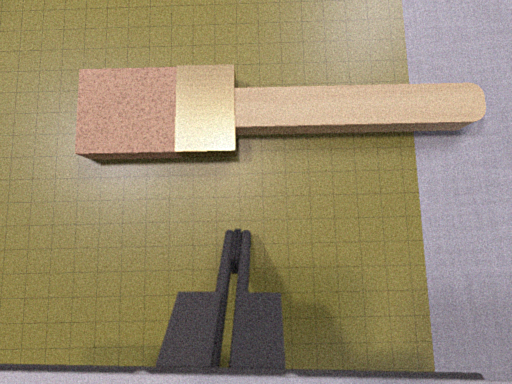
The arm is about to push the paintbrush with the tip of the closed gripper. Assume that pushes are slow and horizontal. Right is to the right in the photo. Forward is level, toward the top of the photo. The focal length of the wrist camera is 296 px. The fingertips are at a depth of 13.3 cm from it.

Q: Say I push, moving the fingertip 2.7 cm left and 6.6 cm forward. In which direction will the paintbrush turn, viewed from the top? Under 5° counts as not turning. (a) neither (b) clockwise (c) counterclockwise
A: b

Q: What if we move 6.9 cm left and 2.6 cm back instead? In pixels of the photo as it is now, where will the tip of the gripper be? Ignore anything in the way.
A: [83, 295]

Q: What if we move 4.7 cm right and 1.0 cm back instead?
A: [344, 258]

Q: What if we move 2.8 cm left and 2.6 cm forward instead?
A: [179, 180]
